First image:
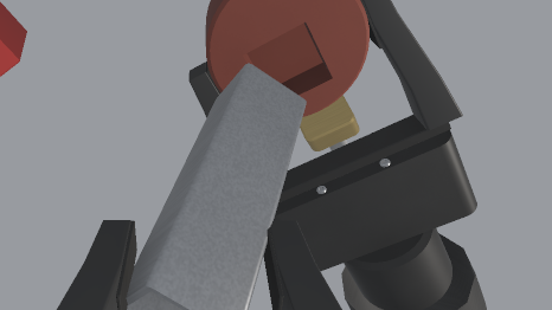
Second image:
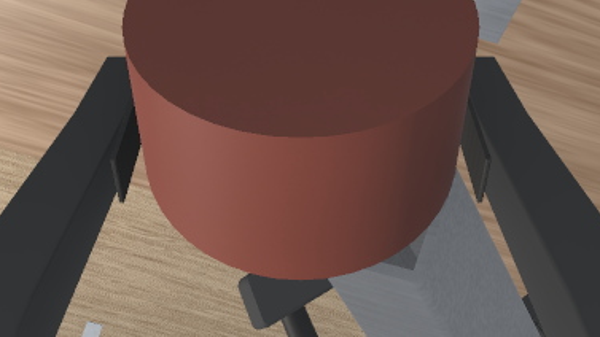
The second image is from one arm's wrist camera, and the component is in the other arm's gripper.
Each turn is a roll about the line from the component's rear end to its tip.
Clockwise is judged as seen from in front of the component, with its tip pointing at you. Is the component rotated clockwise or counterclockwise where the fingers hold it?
counterclockwise
